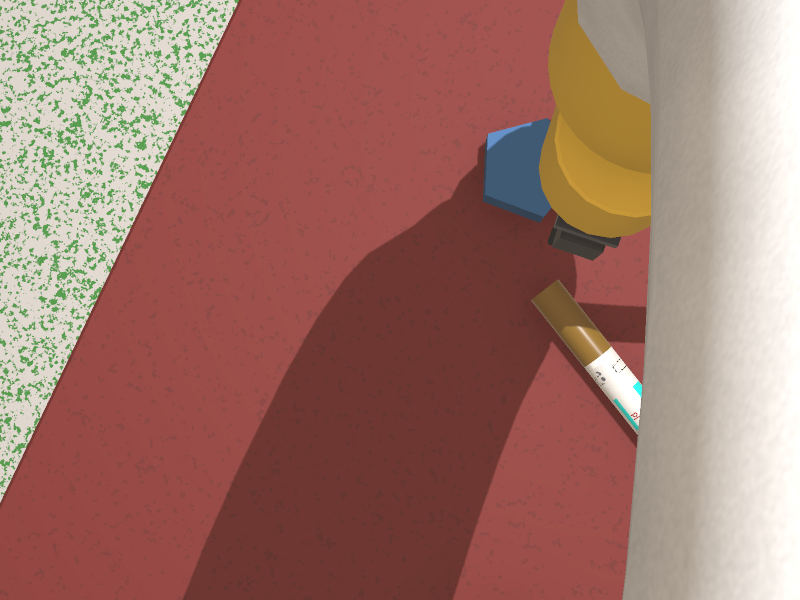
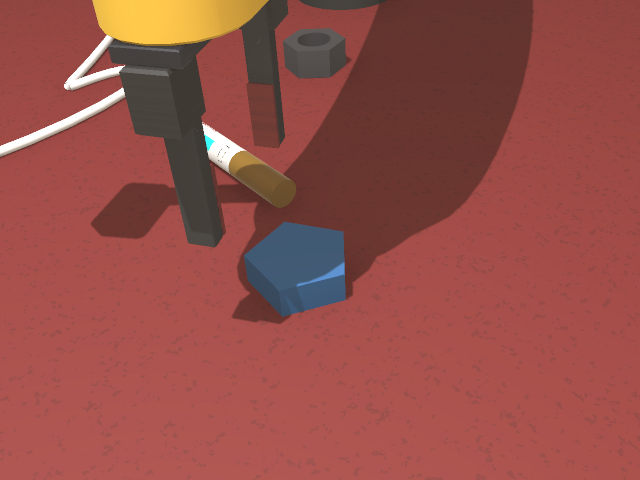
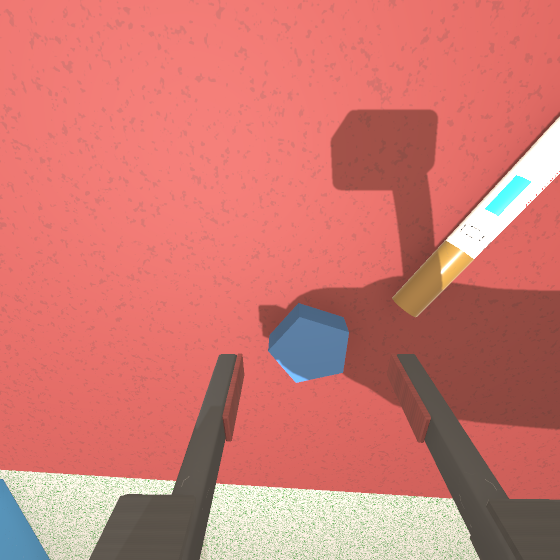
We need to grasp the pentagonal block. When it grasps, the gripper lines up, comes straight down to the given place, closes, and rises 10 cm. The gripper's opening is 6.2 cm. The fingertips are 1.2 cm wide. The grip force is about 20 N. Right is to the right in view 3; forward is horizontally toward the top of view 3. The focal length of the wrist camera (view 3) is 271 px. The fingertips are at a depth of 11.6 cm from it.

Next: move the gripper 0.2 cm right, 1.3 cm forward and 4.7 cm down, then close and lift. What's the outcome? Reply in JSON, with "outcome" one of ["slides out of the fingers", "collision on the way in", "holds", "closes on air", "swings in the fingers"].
{"outcome": "closes on air"}

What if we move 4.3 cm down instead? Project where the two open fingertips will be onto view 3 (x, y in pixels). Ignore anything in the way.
(254, 312) and (362, 311)

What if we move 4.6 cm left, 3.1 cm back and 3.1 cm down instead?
(176, 367) and (281, 367)

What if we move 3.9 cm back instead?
(248, 425) and (375, 426)
